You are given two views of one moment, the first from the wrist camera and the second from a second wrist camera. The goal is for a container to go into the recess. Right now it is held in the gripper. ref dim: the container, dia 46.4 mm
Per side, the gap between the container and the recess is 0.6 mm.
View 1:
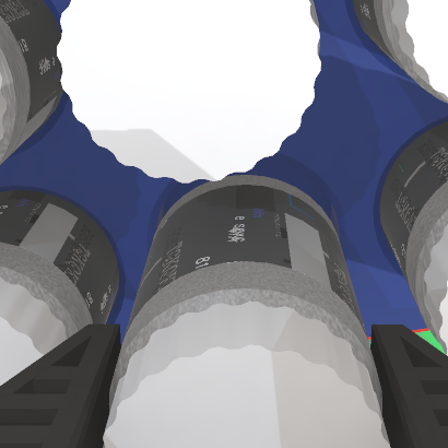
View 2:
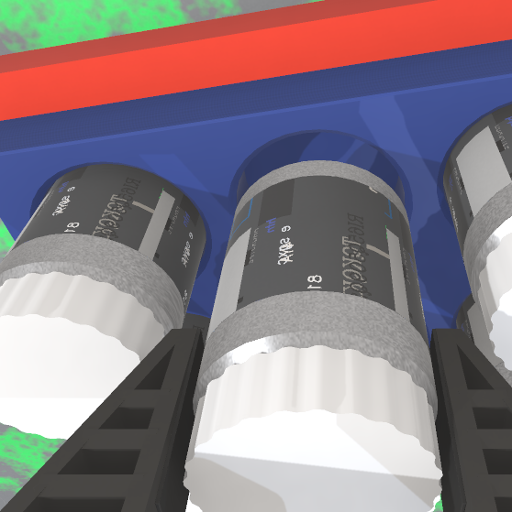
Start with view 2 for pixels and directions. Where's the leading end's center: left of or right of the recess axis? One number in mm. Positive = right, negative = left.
0.4
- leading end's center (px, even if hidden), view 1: [246, 261]
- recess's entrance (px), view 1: [247, 244]
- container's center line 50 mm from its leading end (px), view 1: [245, 392]
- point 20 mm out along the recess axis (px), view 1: [247, 282]
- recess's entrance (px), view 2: [320, 208]
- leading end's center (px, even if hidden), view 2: [321, 228]
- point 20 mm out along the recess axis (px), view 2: [318, 257]
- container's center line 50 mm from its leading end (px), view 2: [316, 391]
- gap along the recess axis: 9.0 mm
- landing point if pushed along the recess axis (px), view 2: [321, 208]
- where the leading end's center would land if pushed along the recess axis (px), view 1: [246, 245]
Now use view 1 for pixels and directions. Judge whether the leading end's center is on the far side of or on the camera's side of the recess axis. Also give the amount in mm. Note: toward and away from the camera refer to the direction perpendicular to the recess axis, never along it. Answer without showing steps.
far side, 0.3 mm
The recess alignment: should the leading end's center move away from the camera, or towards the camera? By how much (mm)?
towards, 0.3 mm
